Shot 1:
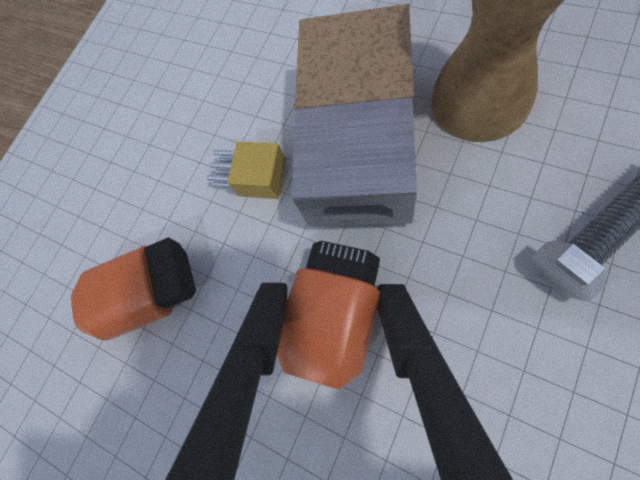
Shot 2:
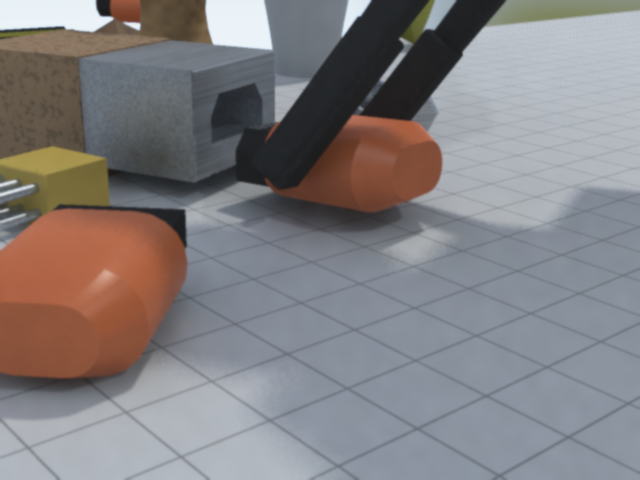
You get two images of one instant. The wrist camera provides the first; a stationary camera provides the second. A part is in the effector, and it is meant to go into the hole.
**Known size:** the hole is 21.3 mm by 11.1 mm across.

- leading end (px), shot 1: (346, 251)
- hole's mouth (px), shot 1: (356, 212)
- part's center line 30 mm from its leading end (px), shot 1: (319, 349)
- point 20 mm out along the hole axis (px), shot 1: (356, 279)
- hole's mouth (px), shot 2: (237, 113)
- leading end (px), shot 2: (269, 148)
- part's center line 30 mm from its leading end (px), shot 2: (381, 164)
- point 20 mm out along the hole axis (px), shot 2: (318, 123)
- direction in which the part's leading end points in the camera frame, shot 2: [-0.76, -0.17, 0.63]
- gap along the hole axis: 10.1 mm
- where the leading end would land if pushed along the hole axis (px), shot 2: (229, 142)
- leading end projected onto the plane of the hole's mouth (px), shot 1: (346, 220)
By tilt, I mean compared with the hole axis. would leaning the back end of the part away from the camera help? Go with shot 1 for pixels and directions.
yes
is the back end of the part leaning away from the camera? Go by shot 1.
no
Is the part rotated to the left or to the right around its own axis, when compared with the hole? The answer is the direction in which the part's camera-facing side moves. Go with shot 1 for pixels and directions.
right
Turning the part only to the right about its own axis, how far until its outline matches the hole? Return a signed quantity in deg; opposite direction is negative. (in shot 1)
-2
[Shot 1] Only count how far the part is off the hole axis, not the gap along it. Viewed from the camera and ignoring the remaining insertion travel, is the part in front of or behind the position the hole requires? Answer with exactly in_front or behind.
behind
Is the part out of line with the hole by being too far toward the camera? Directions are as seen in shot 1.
No
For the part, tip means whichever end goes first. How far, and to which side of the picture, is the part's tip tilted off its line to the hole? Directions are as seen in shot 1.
14° to the right
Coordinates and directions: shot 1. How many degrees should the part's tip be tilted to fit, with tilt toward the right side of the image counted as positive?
-14°
